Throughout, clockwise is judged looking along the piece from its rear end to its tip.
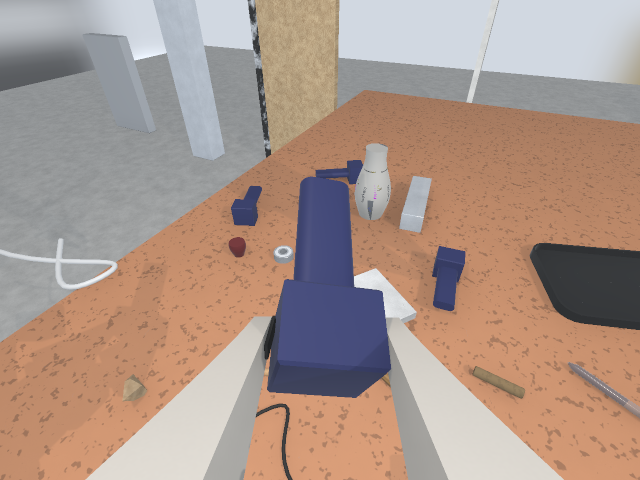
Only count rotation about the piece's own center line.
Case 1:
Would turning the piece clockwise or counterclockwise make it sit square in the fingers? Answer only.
counterclockwise
